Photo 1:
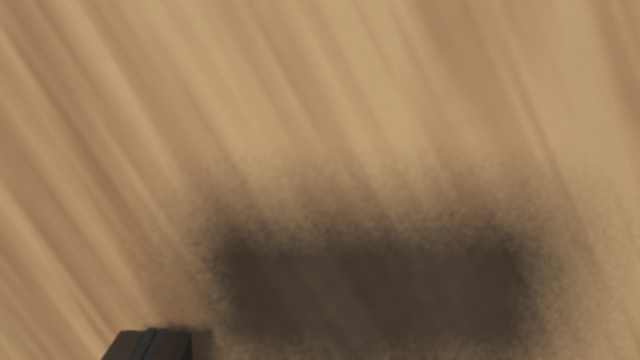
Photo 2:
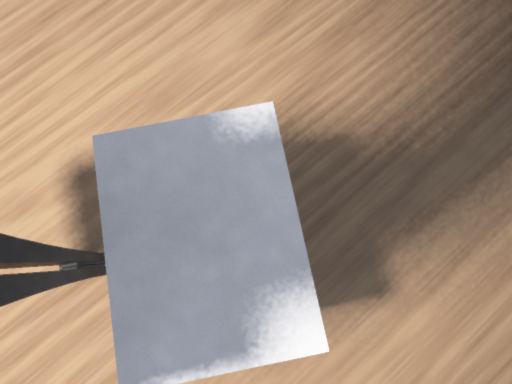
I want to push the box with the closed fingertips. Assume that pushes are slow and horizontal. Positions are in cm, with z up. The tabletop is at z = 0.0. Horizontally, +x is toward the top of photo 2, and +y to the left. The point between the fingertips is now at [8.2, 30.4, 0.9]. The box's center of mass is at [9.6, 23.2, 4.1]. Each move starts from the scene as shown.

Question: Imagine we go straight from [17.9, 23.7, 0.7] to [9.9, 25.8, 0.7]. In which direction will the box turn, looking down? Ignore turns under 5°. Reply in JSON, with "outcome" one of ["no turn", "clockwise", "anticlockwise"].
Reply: {"outcome": "anticlockwise"}

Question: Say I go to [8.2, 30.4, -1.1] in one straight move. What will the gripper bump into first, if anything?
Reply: The table

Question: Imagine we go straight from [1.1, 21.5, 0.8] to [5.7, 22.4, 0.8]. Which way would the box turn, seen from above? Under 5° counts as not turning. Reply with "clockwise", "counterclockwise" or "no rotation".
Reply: no rotation

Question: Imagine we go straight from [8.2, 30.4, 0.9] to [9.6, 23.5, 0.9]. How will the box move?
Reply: It slides along with almost no turn.

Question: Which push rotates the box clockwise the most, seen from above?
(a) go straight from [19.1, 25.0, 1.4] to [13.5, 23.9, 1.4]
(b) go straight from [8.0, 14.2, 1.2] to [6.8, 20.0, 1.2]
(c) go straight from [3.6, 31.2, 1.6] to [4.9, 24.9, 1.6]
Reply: (b)

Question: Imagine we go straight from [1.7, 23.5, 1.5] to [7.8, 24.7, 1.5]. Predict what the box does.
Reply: It slides, and turns clockwise by about 10° (seen from above).
